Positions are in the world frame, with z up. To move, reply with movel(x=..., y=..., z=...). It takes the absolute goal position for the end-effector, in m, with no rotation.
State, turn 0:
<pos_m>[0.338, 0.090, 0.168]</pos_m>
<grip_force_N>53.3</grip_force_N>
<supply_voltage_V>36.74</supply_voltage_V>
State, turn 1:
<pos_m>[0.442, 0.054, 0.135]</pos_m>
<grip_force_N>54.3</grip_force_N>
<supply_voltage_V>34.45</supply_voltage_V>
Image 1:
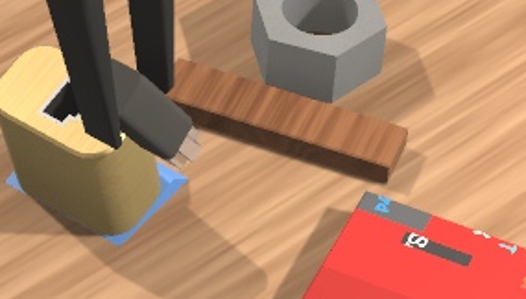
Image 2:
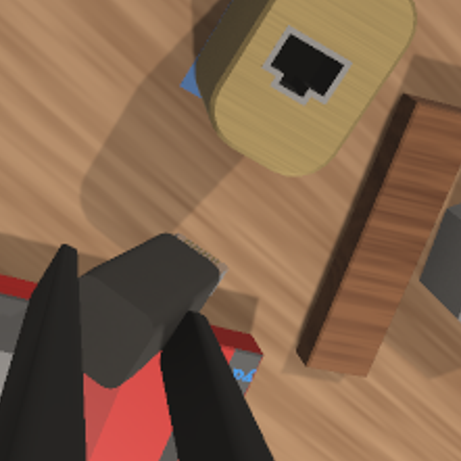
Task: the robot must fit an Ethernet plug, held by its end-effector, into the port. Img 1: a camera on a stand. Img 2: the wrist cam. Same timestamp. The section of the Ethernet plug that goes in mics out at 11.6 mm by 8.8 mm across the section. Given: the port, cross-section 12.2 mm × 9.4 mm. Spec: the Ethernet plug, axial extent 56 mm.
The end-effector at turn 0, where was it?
[0.338, 0.090, 0.168]
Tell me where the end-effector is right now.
[0.442, 0.054, 0.135]
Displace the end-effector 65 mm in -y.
movel(x=0.442, y=-0.011, z=0.135)
